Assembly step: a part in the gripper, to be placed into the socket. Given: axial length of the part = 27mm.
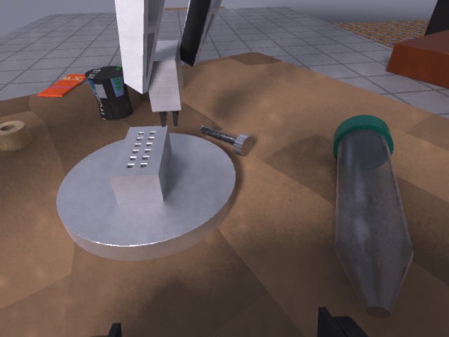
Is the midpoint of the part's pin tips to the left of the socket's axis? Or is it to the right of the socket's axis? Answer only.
Right
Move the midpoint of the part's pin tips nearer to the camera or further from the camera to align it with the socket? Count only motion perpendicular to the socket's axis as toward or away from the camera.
Nearer
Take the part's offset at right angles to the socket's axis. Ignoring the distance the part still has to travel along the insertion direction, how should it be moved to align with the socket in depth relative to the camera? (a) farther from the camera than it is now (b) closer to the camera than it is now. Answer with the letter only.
b
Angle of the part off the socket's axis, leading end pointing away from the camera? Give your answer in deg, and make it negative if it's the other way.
0
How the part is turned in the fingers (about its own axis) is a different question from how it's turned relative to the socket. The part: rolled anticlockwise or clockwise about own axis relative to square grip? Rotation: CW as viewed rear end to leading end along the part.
Anticlockwise
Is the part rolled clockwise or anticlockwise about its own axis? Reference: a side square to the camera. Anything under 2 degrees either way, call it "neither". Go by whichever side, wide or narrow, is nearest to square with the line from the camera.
Clockwise
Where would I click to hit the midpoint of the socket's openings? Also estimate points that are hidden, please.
[142, 147]
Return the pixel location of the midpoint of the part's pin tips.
[171, 112]
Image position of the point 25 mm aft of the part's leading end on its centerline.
[163, 54]
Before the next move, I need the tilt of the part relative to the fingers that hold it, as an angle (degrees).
22 degrees
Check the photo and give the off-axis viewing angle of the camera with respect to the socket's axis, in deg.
59 degrees
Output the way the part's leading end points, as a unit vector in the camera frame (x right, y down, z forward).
[0.01, 0.80, 0.60]
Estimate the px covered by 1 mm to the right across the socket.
2.4
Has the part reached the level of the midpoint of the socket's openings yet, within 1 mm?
No
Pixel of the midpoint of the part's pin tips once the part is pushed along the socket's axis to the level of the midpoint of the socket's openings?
[174, 129]
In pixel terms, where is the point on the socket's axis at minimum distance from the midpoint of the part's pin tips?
[138, 129]
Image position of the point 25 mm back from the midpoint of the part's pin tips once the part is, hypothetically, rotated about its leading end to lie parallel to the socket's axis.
[163, 54]
